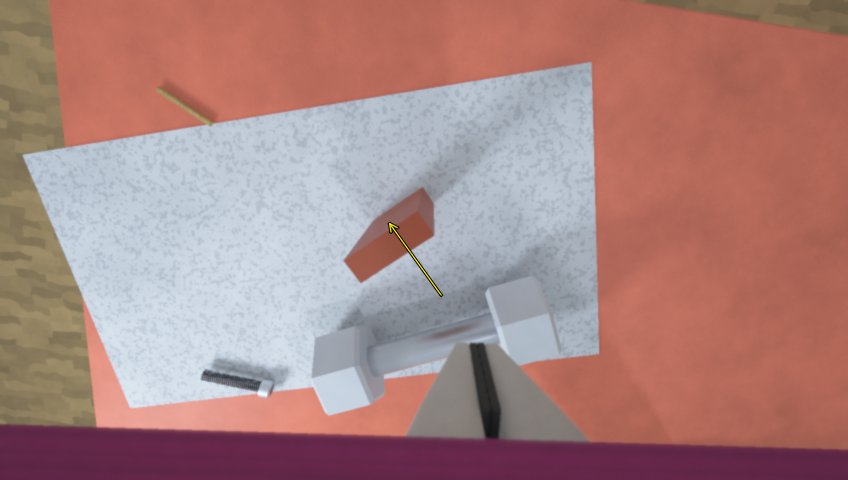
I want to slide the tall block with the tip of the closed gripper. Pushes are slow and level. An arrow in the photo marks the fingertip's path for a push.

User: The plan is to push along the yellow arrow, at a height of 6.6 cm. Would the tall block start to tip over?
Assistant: Yes
